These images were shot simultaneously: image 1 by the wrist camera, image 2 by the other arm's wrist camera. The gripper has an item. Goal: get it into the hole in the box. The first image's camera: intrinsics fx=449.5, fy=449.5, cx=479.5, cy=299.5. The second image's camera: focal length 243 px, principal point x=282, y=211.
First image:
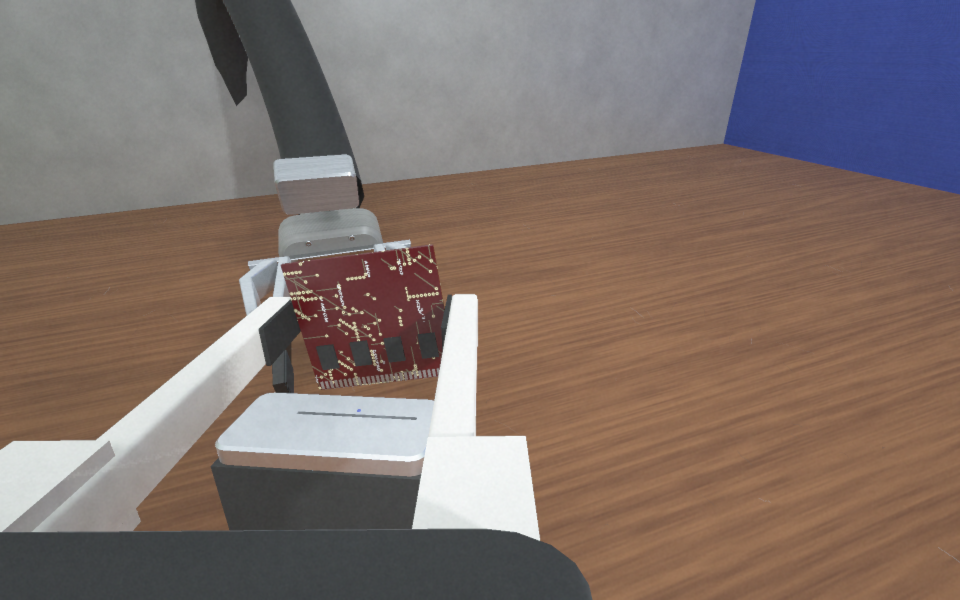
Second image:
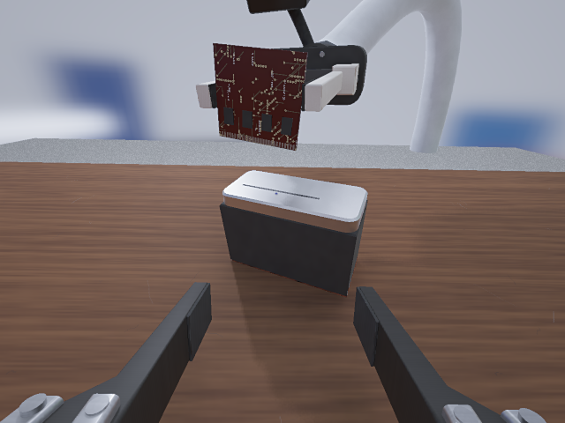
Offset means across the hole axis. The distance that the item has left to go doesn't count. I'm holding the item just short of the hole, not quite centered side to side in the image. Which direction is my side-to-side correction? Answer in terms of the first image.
Leftward.
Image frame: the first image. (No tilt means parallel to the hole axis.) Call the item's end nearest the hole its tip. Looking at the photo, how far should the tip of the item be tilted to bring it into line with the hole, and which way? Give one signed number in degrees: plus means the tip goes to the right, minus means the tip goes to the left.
-7°
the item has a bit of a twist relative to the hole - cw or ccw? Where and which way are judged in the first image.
ccw
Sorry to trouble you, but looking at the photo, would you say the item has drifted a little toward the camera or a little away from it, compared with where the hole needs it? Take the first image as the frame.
toward
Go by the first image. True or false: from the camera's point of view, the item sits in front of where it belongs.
True
